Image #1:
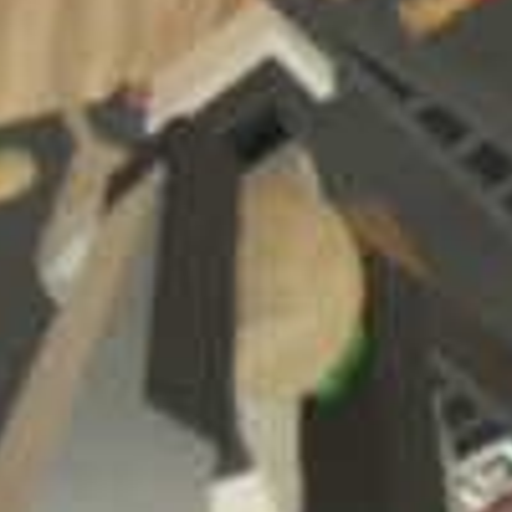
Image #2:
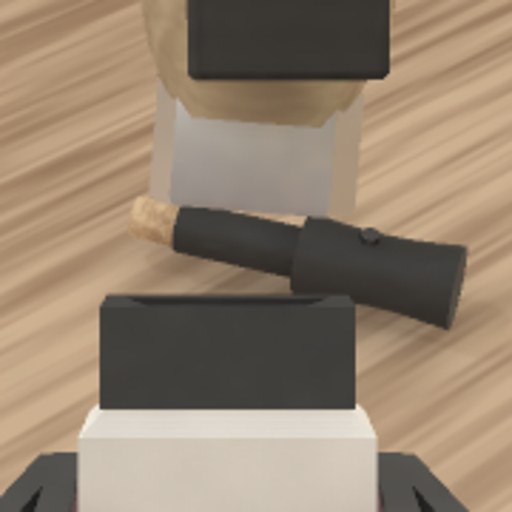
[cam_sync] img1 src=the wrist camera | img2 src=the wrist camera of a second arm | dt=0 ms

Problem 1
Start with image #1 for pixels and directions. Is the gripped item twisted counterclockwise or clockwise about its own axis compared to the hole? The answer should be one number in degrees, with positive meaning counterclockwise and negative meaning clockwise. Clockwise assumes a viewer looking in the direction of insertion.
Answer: -2.8

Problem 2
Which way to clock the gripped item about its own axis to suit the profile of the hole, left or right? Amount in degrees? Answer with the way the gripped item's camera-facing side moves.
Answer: left, 2.8°

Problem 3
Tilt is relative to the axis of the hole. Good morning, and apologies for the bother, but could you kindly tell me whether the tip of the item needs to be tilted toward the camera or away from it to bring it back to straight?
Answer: Toward

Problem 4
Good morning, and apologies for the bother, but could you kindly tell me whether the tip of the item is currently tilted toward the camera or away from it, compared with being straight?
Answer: Away

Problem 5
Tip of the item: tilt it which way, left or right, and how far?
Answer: 2.9° to the right

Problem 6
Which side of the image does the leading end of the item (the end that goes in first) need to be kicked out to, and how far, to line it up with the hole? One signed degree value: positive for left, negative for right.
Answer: -2.9°
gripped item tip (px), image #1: (260,188)
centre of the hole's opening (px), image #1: (238,150)
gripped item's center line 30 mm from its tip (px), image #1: (275,348)
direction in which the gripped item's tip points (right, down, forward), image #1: [0.00, -0.58, 0.81]
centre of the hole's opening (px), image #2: (227,301)
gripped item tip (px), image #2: (249,209)
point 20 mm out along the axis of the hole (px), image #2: (227,48)
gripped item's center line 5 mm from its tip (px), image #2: (255,146)
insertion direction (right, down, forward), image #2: [0.00, 1.00, 0.01]
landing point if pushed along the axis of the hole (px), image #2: (249,304)
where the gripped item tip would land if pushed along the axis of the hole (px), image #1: (260,153)
